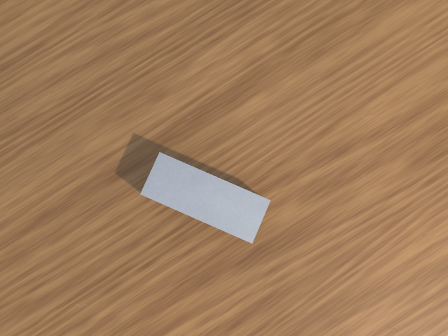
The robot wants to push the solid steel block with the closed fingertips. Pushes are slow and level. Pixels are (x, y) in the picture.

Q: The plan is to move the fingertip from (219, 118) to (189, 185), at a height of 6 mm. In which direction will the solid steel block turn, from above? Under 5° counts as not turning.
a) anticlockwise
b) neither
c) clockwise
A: a

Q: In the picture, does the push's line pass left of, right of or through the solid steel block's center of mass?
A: Left of it
